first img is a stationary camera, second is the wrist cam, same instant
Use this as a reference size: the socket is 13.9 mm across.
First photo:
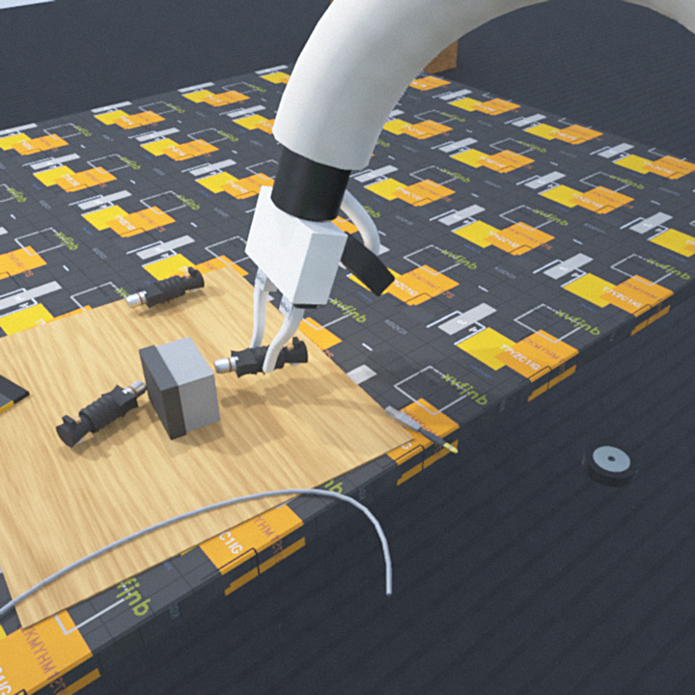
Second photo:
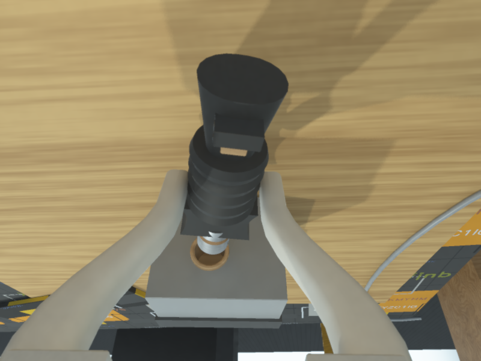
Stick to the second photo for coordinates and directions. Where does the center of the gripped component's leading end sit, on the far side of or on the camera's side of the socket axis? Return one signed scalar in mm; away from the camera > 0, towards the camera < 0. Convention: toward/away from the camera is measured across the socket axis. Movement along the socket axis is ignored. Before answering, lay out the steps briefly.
The second photo: tip at (212, 243), socket at (209, 249)
The first photo: tip at (215, 367), socket at (205, 370)
Let g be the gap along the axis, d the offset away from the second photo's camera, and s the offset to the right in the second photo
s ≈ 1.4 mm
In the second photo it looks 2.3 mm out along the axis: 0.41 g + 0.91 d - 0.01 s = 2.3
In the first photo it looks 8.7 mm out along the axis: 0.98 g - 0.16 d + 0.14 s = 8.7
Solving: g = 8.5 mm, d = -1.3 mm
Answer: -1.3
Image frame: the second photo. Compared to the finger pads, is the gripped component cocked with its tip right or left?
Left
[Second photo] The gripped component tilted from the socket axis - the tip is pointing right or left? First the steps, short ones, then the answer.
Tip at (212, 243)
50 mm back along its center line: (226, 166)
If it were straight, that would be at (204, 172)
The difference has a component of 23.2 px right
At about 3.24 px/mm, that's 23.2 / 3.24 = 7.2 mm
Its rear end leans asin(7.2 / 50) = 8° that way, so its tip points left
Answer: Left
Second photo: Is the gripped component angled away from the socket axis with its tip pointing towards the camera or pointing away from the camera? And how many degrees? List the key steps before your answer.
Tip at (212, 243)
50 mm back along its center line: (226, 166)
If it were straight, that would be at (204, 172)
The difference has a component of 4.8 px away from the camera
At about 2.55 px/mm, that's 4.8 / 2.55 = 1.9 mm
Its rear end leans asin(1.9 / 50) = 2° that way, so its tip points towards the camera
Answer: Towards, 2°
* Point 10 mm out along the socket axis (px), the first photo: (216, 367)
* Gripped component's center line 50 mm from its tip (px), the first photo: (270, 357)
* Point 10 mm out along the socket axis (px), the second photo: (208, 240)
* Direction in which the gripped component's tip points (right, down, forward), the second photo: [-0.16, 0.63, 0.76]
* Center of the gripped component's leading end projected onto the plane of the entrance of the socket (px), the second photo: (213, 252)
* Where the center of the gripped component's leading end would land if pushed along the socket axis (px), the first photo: (206, 370)
